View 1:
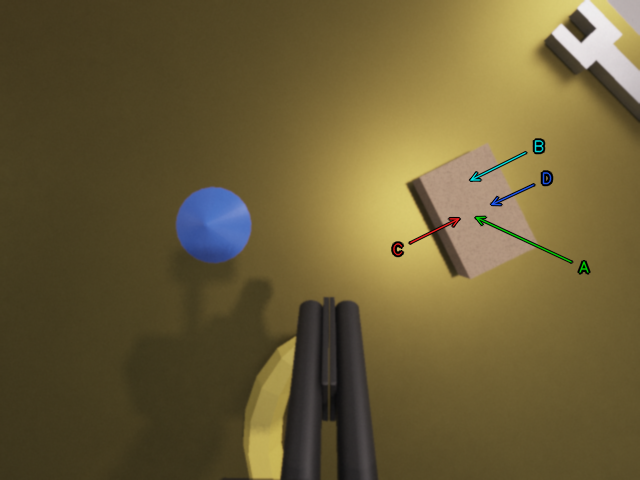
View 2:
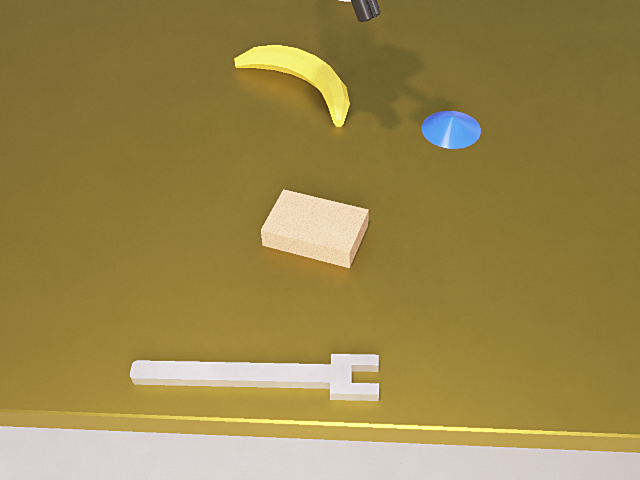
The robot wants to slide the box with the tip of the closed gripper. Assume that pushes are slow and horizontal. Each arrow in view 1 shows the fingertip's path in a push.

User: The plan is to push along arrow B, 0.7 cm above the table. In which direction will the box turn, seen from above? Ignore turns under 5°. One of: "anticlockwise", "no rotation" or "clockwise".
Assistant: anticlockwise
